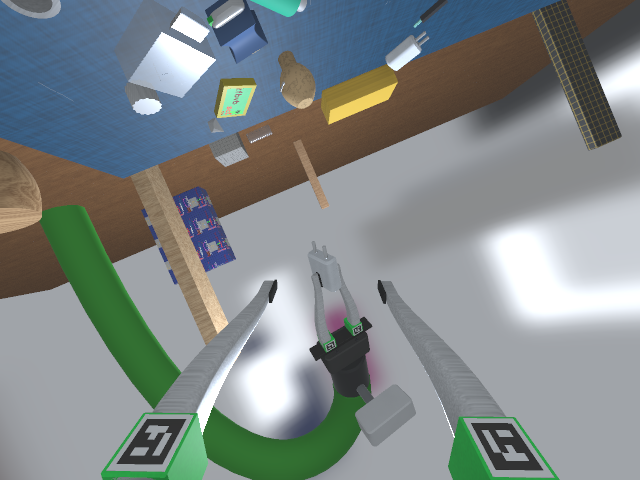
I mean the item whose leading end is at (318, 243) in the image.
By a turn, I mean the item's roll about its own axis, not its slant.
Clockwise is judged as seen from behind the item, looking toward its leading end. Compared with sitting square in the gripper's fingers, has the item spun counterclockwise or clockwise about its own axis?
clockwise
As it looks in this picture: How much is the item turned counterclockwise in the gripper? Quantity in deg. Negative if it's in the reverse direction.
14
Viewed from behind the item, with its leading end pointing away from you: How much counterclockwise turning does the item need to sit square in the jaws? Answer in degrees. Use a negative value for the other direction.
14
